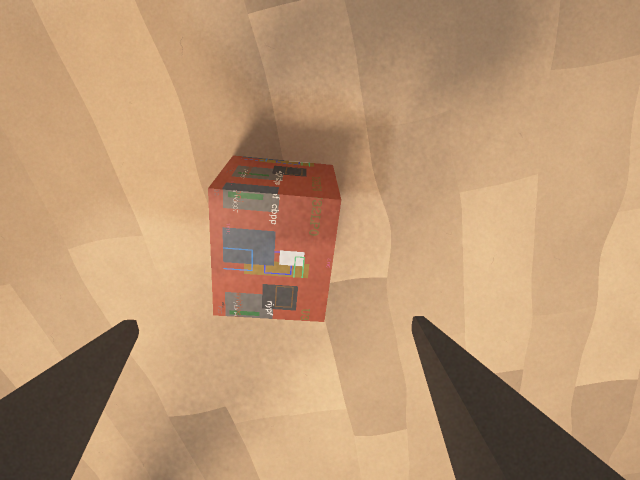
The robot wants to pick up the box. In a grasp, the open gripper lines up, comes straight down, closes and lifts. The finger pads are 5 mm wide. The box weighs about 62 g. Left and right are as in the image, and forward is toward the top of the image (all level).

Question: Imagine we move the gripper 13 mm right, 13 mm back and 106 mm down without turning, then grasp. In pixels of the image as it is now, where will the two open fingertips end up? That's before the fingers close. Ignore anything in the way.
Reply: [239, 222] and [383, 222]

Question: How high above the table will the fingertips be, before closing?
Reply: 15 mm

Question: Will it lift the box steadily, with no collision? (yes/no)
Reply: no
